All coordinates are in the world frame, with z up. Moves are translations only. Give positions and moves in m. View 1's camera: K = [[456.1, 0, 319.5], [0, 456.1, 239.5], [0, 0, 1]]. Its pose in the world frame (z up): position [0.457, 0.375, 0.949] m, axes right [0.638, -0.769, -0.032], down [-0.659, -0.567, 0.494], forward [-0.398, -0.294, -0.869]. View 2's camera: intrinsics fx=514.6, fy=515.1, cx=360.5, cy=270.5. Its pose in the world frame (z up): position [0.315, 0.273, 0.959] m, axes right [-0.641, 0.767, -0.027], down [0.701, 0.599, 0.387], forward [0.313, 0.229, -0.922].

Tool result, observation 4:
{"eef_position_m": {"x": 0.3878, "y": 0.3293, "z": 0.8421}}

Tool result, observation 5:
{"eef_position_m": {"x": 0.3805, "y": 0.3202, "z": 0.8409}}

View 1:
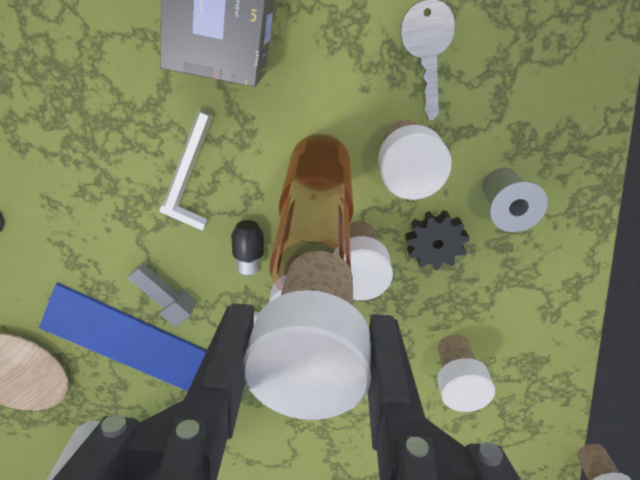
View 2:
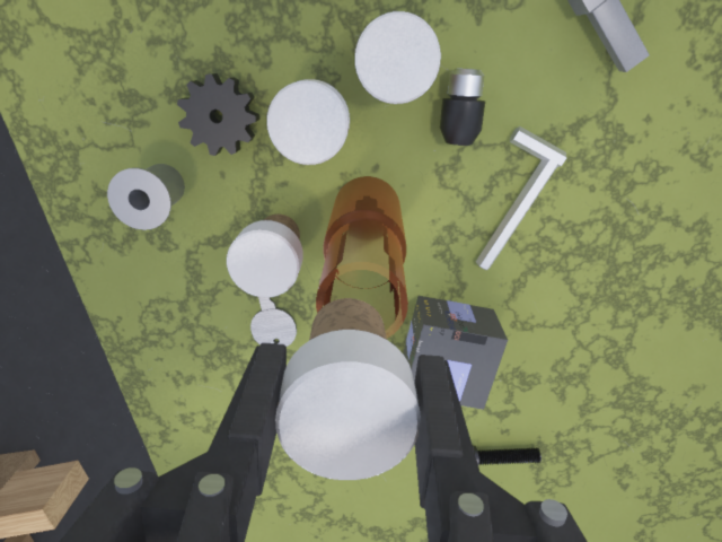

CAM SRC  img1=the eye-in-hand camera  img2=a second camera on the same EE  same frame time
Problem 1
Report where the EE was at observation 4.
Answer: {"x": 0.3878, "y": 0.3293, "z": 0.8421}

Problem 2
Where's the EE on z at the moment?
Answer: 0.8409 m
